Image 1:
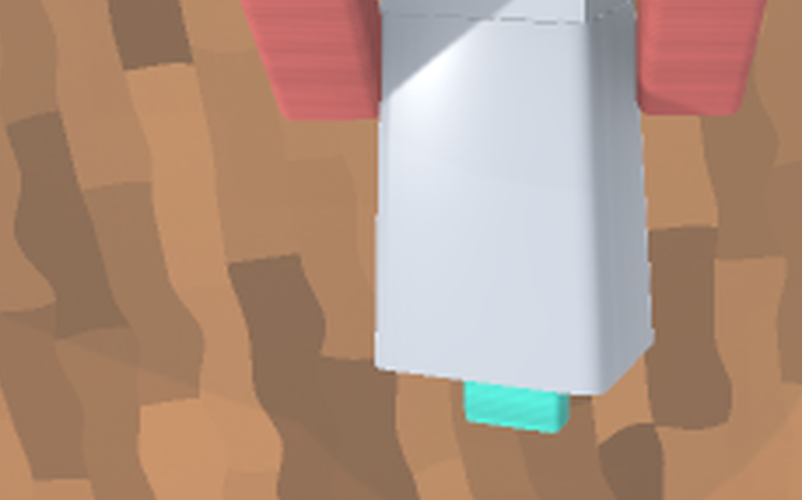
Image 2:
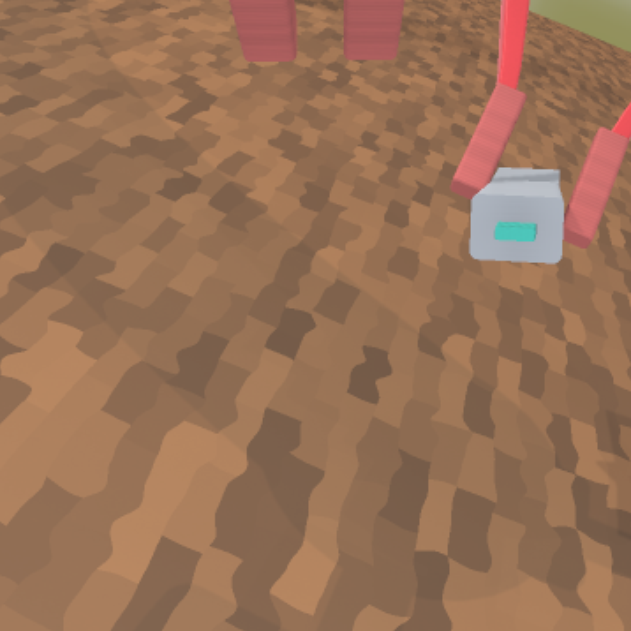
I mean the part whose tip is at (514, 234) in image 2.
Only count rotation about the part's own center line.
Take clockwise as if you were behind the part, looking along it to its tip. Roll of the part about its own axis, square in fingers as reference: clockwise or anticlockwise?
Clockwise

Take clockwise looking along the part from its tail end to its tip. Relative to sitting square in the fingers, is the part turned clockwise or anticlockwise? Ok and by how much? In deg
Clockwise, 21 degrees

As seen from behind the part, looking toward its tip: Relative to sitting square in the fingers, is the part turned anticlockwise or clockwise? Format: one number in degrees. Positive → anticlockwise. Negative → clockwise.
-21

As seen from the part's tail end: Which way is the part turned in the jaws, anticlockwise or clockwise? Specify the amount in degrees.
Clockwise, 21 degrees
